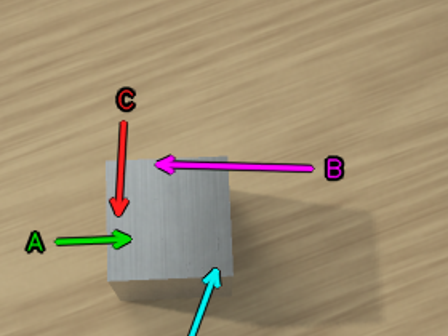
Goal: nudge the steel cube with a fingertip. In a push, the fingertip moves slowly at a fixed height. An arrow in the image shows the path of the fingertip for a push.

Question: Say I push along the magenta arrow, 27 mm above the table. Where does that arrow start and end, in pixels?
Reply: From [310, 168] to [158, 164]

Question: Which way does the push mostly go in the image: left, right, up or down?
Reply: left

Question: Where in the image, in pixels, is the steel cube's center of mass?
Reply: [171, 231]

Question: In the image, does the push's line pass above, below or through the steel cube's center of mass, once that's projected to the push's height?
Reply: Above it

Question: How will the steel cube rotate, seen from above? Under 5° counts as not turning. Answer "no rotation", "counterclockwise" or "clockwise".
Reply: counterclockwise
